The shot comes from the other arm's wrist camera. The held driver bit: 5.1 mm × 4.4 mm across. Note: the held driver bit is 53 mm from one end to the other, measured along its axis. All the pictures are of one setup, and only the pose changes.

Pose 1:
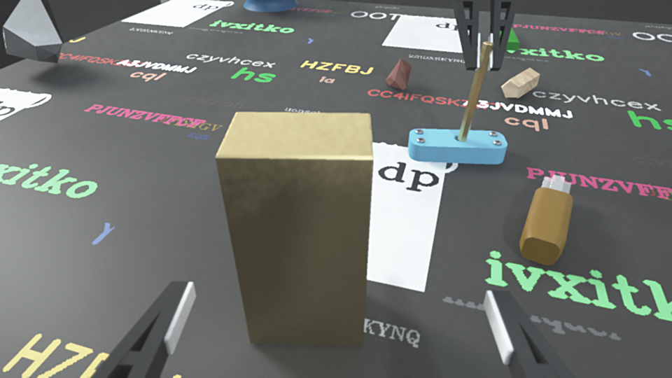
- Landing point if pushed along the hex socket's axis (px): (462, 140)

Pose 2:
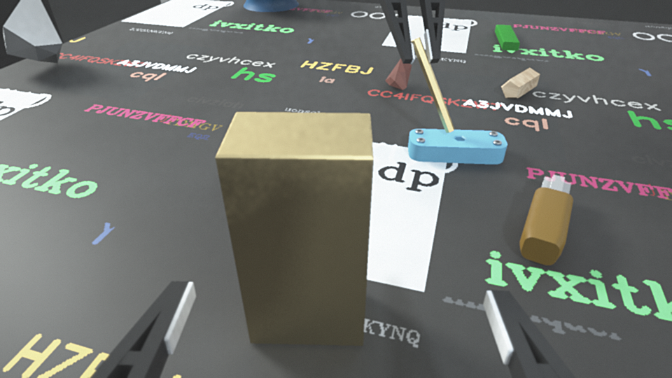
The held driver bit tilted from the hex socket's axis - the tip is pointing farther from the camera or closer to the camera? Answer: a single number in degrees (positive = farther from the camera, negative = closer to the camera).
-8
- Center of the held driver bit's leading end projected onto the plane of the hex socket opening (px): (449, 135)

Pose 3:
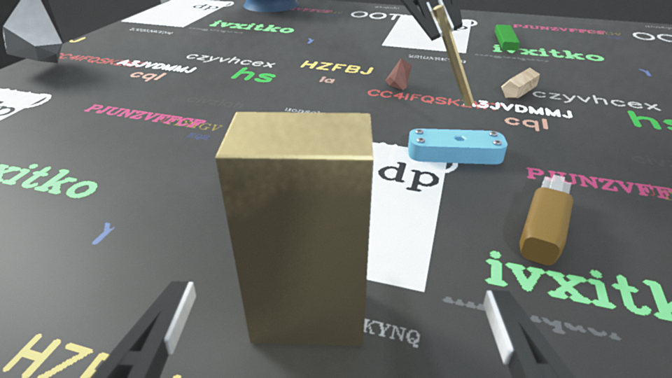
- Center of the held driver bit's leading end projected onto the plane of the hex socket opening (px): (462, 138)

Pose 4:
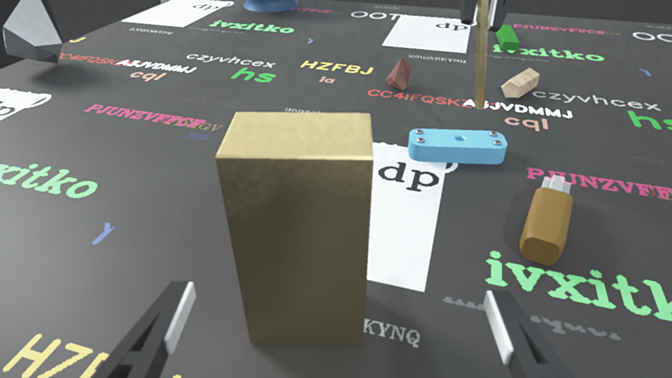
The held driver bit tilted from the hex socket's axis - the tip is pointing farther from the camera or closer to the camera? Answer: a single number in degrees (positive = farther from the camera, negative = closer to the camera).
-3
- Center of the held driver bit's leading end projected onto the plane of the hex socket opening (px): (472, 140)

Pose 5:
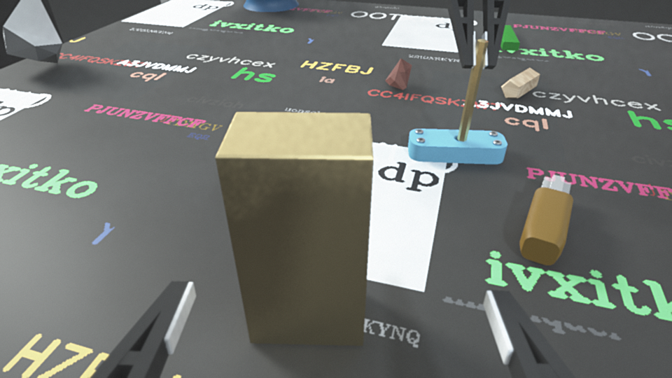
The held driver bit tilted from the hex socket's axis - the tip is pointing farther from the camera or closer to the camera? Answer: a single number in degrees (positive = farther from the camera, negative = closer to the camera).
-2
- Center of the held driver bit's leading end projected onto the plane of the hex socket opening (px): (461, 142)

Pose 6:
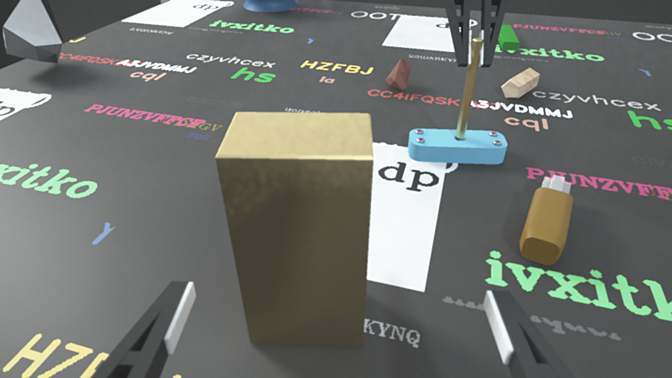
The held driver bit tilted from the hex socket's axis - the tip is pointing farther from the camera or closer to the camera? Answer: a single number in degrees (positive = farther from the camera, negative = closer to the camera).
0
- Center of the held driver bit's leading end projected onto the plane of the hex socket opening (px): (459, 138)

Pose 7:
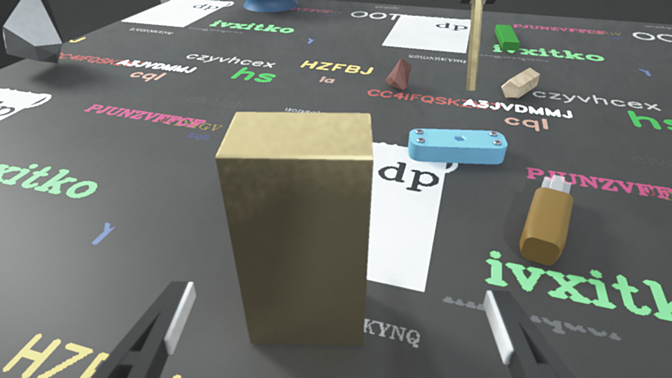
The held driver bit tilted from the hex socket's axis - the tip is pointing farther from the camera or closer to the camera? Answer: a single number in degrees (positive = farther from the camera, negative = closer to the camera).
-14
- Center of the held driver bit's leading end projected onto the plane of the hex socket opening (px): (461, 142)

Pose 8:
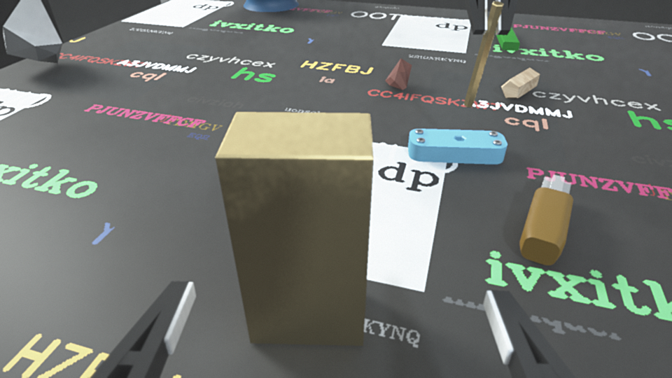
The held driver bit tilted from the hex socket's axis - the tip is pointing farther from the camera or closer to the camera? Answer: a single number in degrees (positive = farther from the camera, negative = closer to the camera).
9
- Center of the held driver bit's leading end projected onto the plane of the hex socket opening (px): (461, 139)
